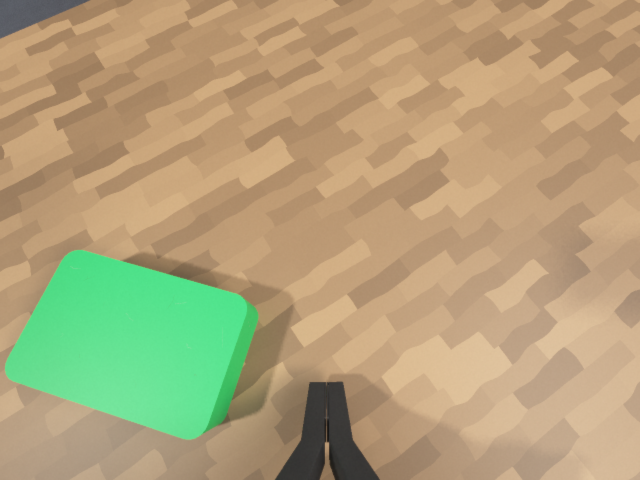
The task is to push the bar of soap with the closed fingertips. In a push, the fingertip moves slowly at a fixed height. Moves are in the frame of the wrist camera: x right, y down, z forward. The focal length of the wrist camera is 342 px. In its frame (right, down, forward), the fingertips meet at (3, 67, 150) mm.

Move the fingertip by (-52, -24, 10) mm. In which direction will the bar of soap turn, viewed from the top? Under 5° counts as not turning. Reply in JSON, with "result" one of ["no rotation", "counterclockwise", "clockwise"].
{"result": "counterclockwise"}

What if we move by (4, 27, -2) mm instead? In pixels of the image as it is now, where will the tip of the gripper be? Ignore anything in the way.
(335, 456)
